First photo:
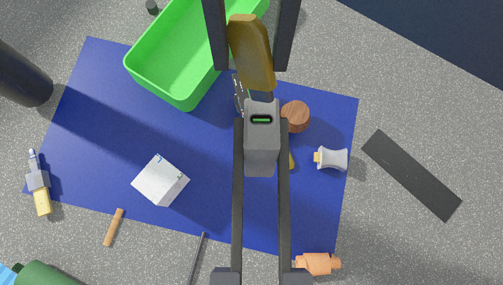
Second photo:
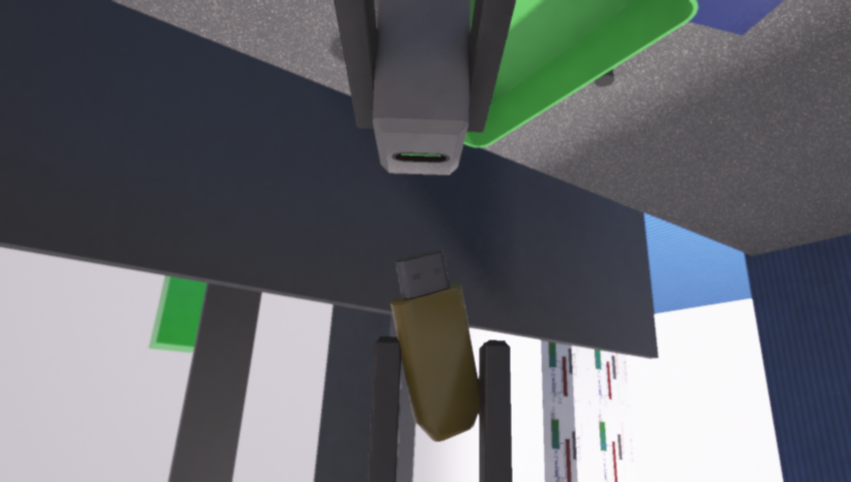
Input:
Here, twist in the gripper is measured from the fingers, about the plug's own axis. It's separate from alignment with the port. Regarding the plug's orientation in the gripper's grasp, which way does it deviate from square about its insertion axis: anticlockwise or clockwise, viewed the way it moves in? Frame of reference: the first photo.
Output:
Clockwise

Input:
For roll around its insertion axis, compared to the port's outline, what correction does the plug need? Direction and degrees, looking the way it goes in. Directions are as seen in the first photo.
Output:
Counterclockwise 22°

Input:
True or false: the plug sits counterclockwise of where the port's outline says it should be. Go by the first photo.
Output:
False.

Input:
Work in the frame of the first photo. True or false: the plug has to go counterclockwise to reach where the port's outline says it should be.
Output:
True.

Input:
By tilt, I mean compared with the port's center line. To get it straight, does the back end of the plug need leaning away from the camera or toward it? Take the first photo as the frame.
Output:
Toward the camera

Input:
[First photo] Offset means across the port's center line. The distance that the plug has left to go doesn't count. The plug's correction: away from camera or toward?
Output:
Away from the camera.

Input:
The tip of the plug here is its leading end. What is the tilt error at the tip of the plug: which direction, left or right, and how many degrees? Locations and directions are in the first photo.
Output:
Right, 14°

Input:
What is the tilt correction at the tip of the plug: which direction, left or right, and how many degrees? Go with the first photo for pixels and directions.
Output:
Left, 14°
